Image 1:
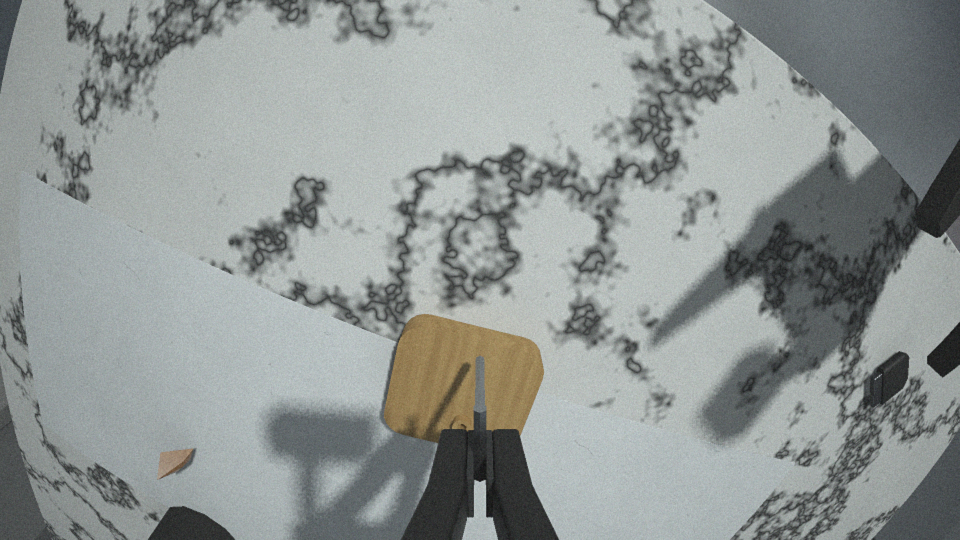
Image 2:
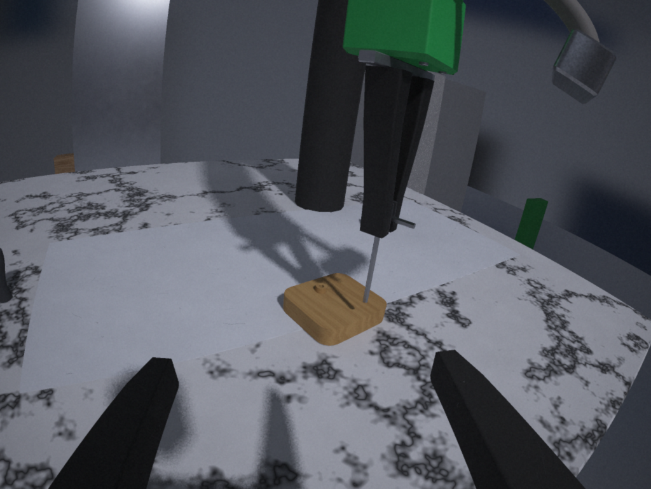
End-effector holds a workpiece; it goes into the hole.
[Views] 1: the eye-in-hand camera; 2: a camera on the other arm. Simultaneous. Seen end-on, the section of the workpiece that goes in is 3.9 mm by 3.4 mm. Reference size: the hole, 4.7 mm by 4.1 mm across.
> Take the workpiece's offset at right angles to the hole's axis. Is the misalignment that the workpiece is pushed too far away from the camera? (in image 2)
No

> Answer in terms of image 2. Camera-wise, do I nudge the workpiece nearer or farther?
farther

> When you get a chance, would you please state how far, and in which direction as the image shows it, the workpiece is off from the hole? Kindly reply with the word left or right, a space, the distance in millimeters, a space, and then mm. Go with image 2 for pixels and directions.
right 34.4 mm

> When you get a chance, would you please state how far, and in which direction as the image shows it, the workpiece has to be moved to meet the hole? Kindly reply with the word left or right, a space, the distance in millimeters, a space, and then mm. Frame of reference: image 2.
left 34.4 mm

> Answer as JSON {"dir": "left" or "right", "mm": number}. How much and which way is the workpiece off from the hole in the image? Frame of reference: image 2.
{"dir": "right", "mm": 34.4}
